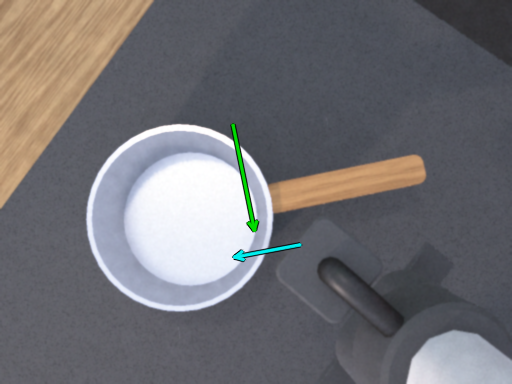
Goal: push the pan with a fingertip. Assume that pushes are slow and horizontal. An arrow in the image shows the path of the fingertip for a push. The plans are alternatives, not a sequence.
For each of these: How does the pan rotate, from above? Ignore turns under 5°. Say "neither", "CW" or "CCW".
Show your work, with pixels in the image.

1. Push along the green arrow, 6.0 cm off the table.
Center of mass: (195, 216)
Path: (233, 125) to (254, 230)
Looking along the push, its line passes 4.5 cm left of the center of mass.
Pushing on the left turns it clockwise.
Answer: CW

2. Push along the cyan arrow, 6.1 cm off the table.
Center of mass: (195, 216)
Path: (299, 244) to (234, 257)
Looking along the push, its line passes 3.7 cm left of the center of mass.
Pushing on the left turns it clockwise.
Answer: CW
